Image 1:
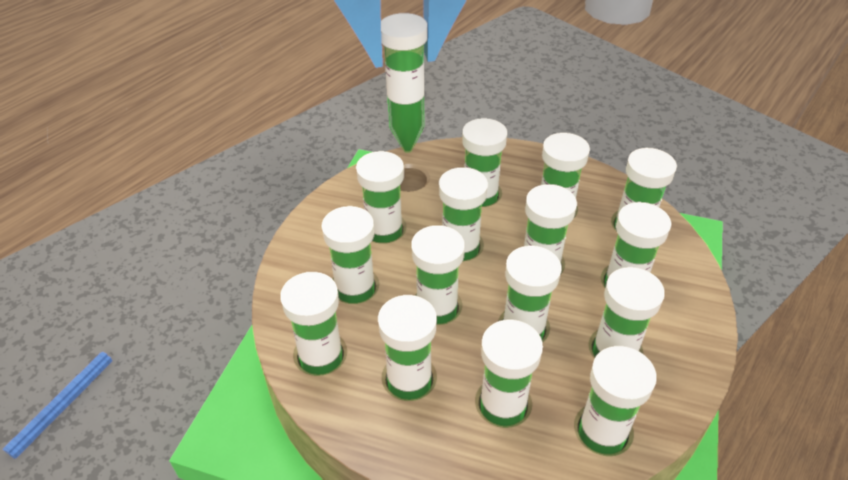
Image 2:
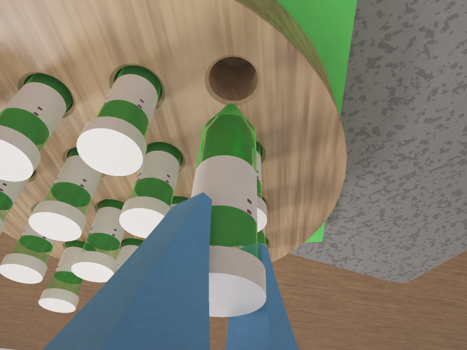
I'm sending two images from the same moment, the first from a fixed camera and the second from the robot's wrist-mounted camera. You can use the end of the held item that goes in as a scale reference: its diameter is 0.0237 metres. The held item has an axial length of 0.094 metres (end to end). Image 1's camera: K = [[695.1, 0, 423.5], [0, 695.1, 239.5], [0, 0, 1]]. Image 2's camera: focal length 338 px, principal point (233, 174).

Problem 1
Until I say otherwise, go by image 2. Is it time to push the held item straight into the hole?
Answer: Yes. It's lined up and straight, so push it straight in.
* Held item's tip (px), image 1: (407, 150)
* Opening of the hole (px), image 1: (408, 177)
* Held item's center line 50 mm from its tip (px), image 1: (405, 88)
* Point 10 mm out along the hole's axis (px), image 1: (408, 166)
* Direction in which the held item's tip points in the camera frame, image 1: [0.01, 0.70, 0.72]
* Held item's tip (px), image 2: (231, 108)
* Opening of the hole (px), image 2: (233, 81)
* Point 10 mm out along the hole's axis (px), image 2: (232, 92)
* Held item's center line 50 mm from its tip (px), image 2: (225, 184)
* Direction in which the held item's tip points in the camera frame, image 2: [0.04, -0.71, 0.70]
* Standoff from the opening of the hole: 24.6 mm
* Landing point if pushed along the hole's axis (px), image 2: (233, 81)
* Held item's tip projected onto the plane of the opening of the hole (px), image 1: (408, 177)
